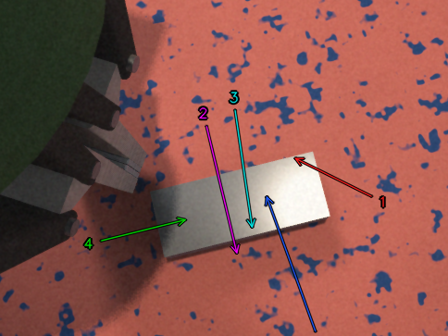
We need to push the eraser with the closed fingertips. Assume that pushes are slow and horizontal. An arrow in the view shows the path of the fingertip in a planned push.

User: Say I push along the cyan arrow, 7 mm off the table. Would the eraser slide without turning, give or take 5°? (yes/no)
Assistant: no
